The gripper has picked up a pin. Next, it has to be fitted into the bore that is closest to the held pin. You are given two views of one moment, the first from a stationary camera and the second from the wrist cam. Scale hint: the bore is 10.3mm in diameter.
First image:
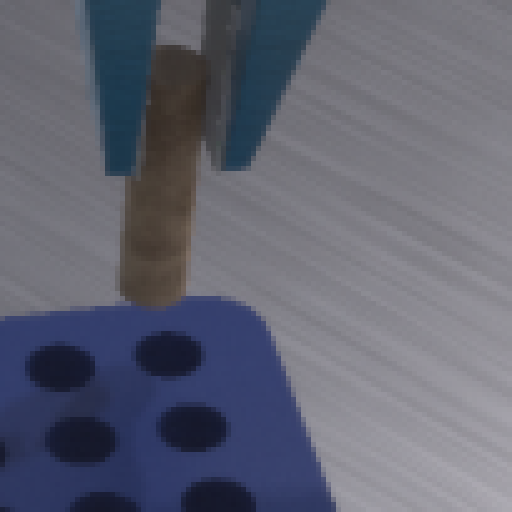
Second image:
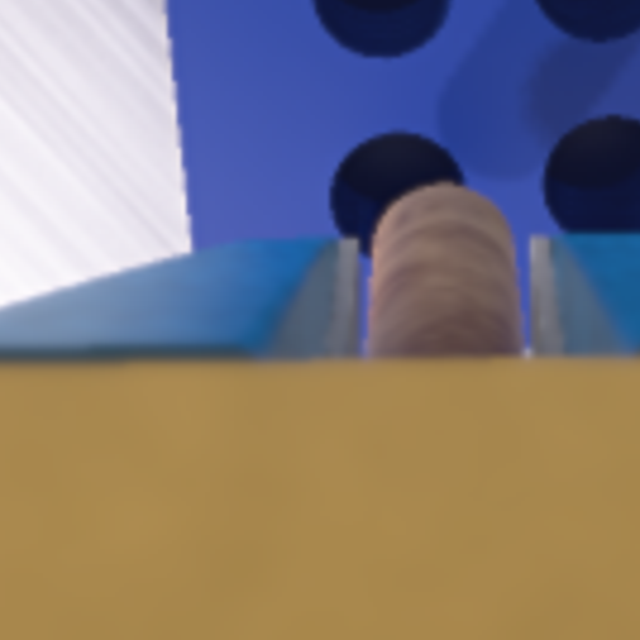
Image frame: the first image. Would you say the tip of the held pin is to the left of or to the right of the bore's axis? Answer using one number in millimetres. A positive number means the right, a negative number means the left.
-3

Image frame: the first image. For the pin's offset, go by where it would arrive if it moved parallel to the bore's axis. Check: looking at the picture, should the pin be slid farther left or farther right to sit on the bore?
Farther right

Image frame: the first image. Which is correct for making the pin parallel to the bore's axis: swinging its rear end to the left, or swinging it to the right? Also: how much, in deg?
2 degrees left

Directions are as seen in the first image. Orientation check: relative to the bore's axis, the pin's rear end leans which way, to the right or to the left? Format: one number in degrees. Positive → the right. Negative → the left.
2

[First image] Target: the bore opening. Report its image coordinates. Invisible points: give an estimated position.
(168, 355)

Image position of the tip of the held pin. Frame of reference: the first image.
(152, 286)

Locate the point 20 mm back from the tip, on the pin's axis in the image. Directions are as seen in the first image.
(162, 173)

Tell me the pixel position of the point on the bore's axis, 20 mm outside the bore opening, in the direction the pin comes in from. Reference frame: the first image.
(174, 246)

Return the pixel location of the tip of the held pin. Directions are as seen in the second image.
(444, 252)

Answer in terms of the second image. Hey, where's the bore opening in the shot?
(398, 198)

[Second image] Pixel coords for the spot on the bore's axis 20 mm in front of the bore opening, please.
(404, 285)

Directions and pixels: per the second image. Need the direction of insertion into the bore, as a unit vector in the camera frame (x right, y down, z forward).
[-0.03, -0.32, 0.95]

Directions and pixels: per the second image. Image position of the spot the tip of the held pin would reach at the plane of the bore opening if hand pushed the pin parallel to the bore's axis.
(437, 198)

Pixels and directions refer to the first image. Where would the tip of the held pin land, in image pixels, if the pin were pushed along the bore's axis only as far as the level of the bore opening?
(148, 356)
